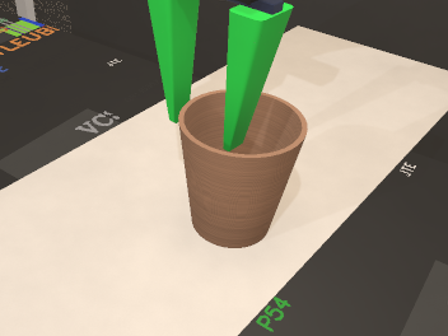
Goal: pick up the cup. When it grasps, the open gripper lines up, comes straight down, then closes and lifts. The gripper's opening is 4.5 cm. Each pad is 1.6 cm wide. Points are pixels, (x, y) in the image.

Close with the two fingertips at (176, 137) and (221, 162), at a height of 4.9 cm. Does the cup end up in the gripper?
Yes
